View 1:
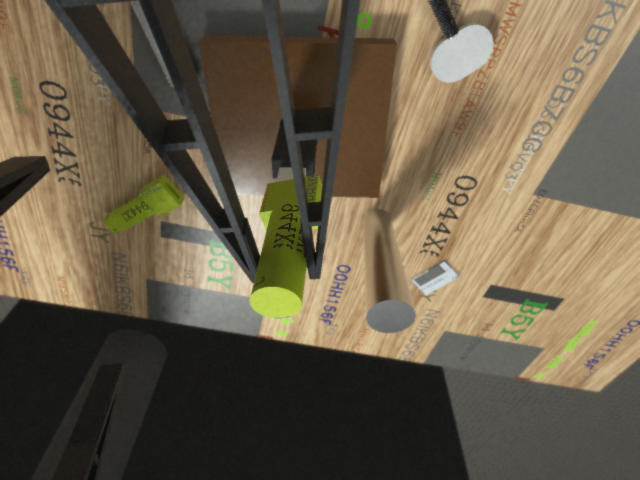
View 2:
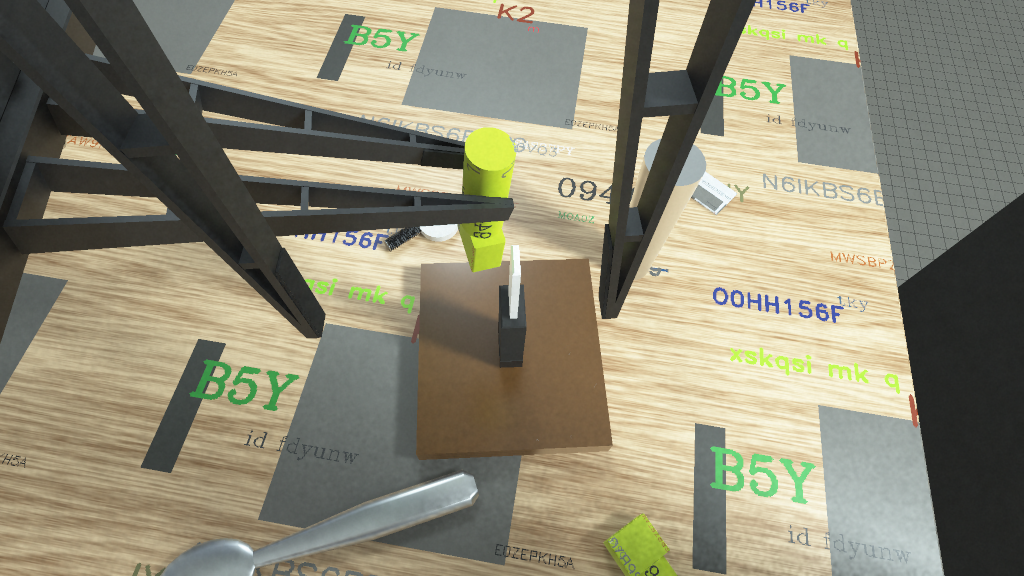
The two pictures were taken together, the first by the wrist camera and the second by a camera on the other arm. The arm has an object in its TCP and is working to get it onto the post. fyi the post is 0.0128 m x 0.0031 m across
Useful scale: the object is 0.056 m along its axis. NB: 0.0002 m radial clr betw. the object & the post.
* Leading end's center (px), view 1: (296, 190)
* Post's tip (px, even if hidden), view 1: (285, 215)
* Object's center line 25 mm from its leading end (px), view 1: (288, 233)
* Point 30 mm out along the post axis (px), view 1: (278, 263)
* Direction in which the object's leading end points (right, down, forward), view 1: [0.06, -0.69, 0.72]
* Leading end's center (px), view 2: (478, 245)
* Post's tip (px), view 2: (515, 258)
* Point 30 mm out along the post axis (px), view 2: (518, 211)
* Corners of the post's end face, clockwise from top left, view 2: (512, 245), (517, 245), (518, 272), (514, 272)
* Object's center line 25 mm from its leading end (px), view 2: (483, 208)
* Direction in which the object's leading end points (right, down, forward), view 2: [-0.11, 0.43, 0.90]
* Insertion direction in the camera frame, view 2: [-0.03, 0.47, 0.88]
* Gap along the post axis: 2.1 mm
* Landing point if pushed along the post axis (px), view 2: (478, 248)
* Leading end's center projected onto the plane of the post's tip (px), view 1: (297, 187)

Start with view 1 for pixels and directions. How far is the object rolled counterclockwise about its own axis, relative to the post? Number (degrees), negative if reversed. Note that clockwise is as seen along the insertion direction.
+15

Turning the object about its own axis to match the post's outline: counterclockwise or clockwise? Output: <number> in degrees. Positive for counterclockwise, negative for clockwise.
-15

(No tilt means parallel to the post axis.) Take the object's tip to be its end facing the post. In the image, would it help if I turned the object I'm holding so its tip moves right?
No

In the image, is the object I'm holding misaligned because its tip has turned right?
Yes

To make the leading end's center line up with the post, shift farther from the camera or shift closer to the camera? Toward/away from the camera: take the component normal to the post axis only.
Farther

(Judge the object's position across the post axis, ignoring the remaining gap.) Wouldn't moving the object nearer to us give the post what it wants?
No

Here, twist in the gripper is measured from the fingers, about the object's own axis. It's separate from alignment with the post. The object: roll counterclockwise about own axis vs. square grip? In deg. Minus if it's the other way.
+10

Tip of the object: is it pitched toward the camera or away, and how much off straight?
Toward, 5°

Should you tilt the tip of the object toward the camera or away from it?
away

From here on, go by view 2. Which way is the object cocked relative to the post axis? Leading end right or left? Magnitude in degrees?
5° left

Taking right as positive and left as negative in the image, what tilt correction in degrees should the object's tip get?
5°
